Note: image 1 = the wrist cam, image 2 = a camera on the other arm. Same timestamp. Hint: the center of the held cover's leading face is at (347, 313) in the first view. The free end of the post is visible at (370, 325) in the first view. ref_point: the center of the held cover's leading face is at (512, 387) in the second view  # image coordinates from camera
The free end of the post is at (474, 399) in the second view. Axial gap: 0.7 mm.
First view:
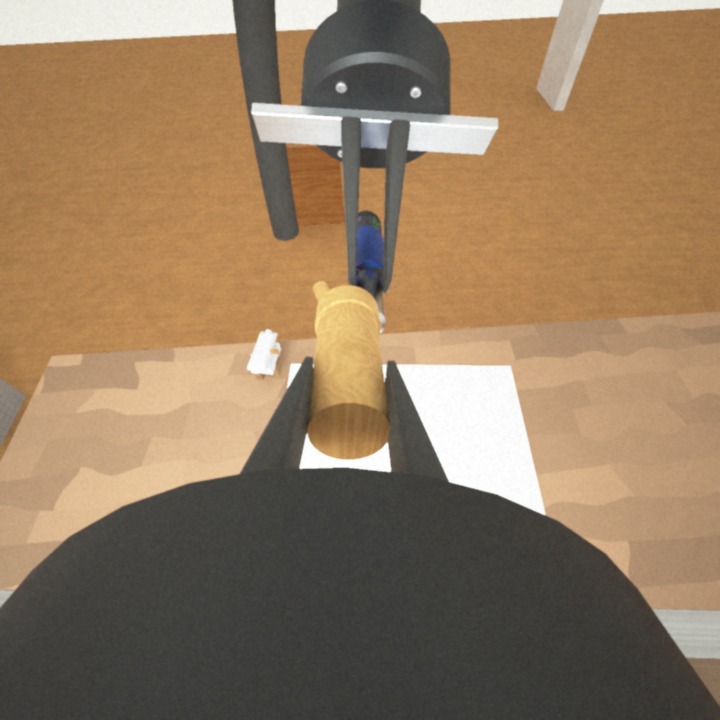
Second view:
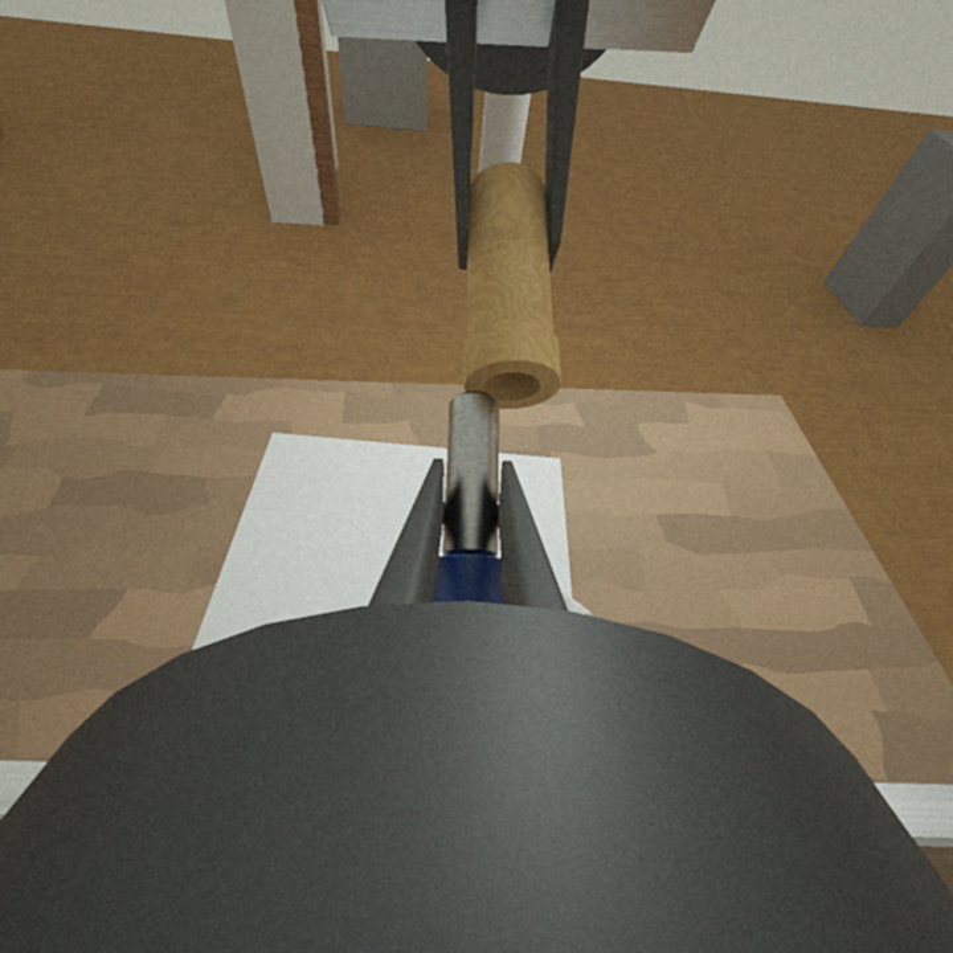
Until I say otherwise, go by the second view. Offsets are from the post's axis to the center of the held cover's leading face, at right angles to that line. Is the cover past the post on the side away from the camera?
No

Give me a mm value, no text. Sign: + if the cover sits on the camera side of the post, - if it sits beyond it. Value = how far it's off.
5.8

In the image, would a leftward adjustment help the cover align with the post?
Yes

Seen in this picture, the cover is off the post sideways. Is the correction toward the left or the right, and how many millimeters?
Toward the left, 10.1 mm

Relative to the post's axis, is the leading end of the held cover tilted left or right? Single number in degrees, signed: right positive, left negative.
+1.7

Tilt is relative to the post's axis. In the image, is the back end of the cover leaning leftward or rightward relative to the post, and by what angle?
Leftward, 1.7°

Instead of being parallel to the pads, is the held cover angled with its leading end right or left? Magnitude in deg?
2.2° right
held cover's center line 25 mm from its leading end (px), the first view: (348, 347)
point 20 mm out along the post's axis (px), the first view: (371, 353)
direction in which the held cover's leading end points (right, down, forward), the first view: [-0.03, -0.60, 0.80]
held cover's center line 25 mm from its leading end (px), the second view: (509, 309)
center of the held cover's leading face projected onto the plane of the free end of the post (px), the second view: (512, 389)
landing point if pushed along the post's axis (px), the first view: (347, 312)

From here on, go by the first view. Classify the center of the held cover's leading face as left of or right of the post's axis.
left

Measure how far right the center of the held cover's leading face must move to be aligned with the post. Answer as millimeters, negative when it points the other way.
+9.5
